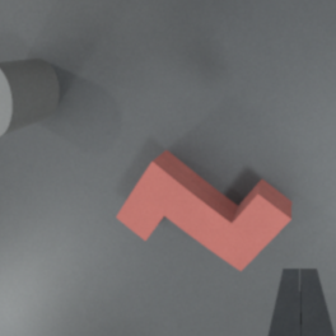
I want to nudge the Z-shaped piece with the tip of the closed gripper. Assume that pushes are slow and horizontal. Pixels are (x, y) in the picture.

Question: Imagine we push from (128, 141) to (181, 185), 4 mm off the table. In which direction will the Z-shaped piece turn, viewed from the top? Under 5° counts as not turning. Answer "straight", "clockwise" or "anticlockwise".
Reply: straight
